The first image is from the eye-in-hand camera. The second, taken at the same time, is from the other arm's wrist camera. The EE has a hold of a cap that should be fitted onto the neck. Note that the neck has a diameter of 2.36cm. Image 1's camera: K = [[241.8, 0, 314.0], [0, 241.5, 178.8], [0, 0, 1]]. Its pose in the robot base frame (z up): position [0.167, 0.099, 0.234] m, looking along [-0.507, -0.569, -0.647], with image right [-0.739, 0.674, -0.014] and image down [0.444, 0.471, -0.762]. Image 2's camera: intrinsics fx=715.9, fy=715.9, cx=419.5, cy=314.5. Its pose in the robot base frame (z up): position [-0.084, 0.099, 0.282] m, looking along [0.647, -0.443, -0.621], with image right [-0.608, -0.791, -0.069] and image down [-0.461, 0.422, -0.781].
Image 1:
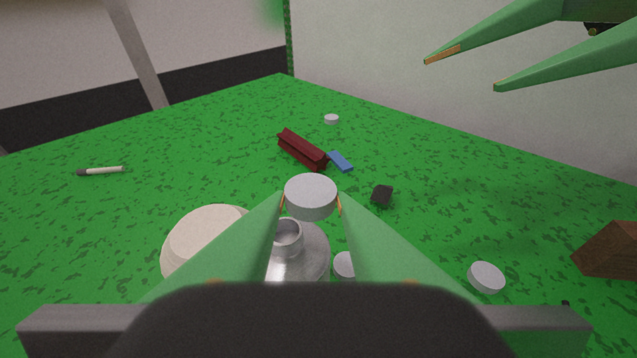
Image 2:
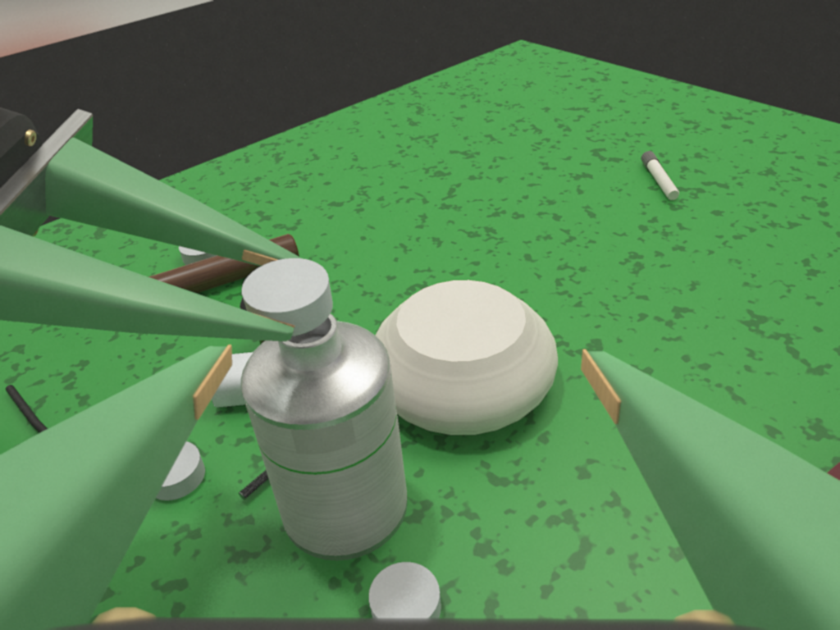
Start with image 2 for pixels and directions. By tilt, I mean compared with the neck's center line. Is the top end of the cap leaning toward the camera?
Yes

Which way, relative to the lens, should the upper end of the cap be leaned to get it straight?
Away from the lens

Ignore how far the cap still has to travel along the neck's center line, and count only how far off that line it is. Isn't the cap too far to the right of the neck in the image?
No

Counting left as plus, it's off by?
4.0 mm

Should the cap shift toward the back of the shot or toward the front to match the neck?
Toward the back

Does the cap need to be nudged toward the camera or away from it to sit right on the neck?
Away from it
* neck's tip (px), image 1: (284, 230)
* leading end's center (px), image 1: (310, 203)
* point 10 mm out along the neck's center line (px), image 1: (282, 220)
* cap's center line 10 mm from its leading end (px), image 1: (310, 190)
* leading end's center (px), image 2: (291, 309)
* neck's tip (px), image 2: (306, 327)
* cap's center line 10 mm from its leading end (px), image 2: (285, 286)
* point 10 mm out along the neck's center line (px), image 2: (302, 306)
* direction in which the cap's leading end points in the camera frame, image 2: [0.06, 0.75, 0.65]
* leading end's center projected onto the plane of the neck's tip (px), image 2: (302, 357)
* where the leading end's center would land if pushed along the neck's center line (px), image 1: (311, 227)
